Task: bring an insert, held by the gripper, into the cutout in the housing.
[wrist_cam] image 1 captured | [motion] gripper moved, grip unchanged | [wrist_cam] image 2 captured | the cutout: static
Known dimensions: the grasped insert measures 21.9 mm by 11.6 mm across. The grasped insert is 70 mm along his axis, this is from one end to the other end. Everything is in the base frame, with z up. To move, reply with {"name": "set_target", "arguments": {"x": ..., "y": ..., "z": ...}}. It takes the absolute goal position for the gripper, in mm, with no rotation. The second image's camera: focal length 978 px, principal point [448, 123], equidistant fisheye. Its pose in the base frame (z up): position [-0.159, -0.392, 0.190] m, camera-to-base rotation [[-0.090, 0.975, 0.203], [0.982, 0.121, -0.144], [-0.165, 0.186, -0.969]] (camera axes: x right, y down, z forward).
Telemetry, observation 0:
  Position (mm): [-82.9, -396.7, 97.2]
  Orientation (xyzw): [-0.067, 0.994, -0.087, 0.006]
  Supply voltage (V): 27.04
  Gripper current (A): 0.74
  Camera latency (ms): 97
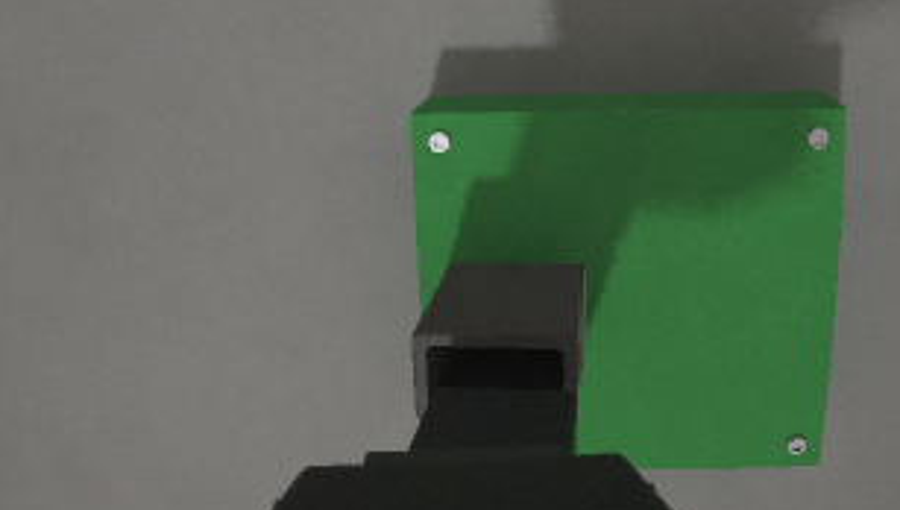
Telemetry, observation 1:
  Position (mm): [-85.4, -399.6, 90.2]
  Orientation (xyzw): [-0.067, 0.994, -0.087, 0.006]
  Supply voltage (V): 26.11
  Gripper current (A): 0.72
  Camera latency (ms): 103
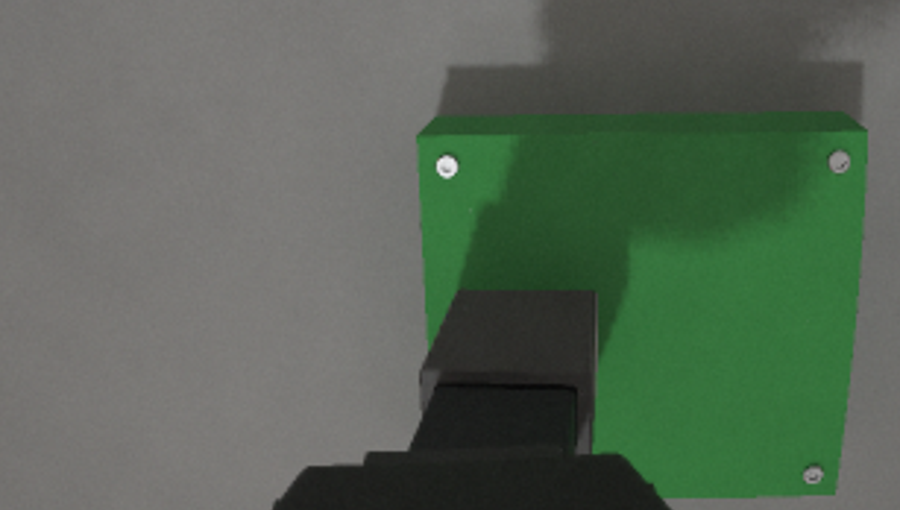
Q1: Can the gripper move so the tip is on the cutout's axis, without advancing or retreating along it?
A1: {"name": "set_target", "arguments": {"x": -85.3, "y": -399.6, "z": 90.2}}

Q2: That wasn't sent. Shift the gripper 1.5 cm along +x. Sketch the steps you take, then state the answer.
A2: Now at [-85.4, -399.6, 90.2]
Move by [15.0, 0.0, 0.0]
x: -85.4 + 15.0 = -70.4
y: -399.6 + 0.0 = -399.6
z: 90.2 + 0.0 = 90.2
Final answer: {"name": "set_target", "arguments": {"x": -70.4, "y": -399.6, "z": 90.2}}
